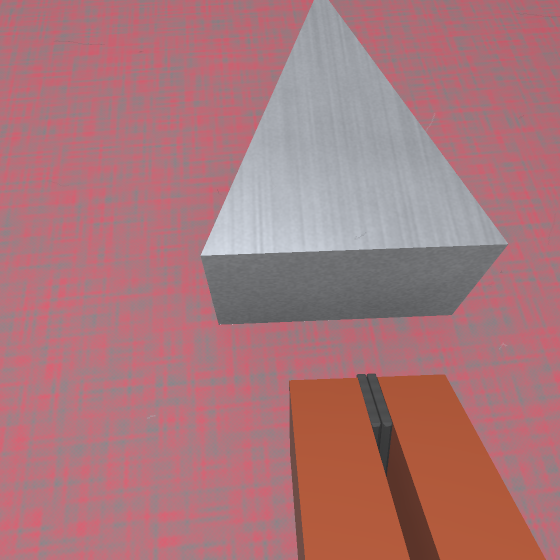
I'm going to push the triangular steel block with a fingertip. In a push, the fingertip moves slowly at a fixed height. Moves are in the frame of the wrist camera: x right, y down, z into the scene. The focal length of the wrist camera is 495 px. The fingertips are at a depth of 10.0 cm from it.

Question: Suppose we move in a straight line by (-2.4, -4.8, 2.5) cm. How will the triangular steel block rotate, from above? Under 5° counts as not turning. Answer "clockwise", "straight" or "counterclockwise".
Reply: clockwise

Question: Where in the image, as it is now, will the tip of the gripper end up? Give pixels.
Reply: (253, 194)

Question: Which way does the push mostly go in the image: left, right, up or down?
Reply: up
